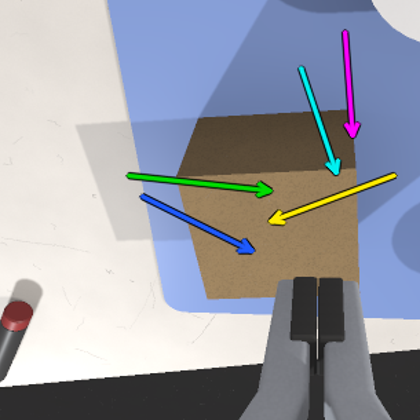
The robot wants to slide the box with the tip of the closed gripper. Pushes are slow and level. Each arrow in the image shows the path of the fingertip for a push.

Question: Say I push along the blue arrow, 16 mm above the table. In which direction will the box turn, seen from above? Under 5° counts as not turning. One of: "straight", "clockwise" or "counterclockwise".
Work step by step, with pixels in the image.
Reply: The push goes from [142, 196] to [251, 250].
In the image, it goes mostly right.
The center of mass is at [278, 205]. Projected to the push's height, it's at [279, 193].
The push's line passes below the center of mass.
Pushing right, below the center of mass, turns it counterclockwise.
Answer: counterclockwise
